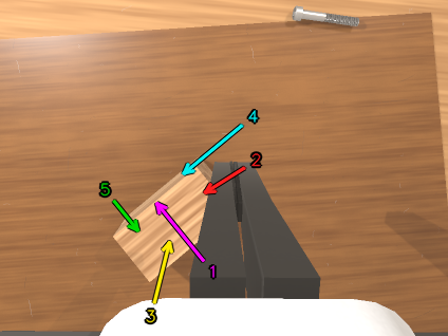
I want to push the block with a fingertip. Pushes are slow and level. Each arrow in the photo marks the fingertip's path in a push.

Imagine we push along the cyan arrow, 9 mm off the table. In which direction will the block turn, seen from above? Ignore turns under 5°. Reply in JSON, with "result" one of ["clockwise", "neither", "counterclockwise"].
{"result": "counterclockwise"}
